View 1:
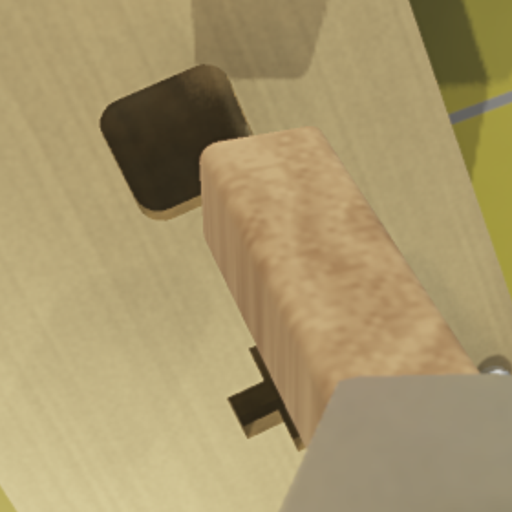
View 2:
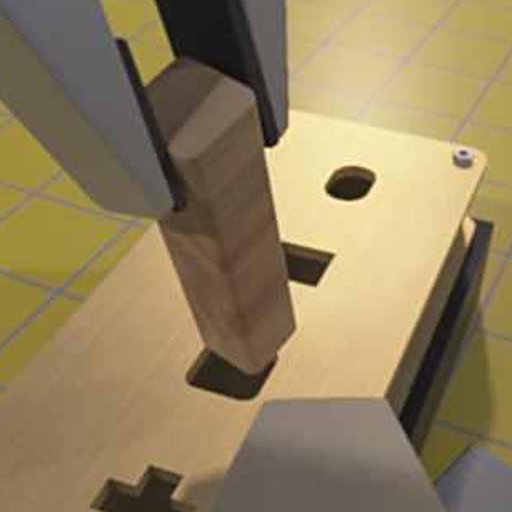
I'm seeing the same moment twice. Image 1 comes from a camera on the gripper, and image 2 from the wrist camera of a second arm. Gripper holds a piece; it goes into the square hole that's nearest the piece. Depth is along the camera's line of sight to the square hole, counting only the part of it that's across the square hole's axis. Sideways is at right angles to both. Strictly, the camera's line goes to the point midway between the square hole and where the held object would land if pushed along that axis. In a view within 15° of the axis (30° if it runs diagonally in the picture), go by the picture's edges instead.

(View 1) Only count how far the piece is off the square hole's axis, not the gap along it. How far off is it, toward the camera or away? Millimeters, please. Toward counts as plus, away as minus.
-2.9 mm
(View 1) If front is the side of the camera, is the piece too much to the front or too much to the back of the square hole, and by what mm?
Too much to the back, 2.9 mm.
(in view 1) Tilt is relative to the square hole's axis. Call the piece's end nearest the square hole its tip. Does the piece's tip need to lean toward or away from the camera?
It needs to lean away from the camera.
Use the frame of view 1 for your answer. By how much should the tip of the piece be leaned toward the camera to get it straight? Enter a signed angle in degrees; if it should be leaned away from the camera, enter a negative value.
-18°
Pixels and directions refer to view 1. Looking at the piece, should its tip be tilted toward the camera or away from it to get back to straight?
away
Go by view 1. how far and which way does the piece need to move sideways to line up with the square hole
4.6 mm left
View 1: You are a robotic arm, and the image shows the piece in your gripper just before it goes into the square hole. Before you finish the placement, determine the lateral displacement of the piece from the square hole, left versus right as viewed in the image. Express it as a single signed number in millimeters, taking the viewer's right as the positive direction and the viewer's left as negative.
+4.6 mm
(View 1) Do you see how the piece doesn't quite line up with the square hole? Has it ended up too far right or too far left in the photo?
It's ended up too far right.
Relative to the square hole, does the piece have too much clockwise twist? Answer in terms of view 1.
Yes.
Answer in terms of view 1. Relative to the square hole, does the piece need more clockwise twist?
No.
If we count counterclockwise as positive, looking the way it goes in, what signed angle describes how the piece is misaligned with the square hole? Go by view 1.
-17°
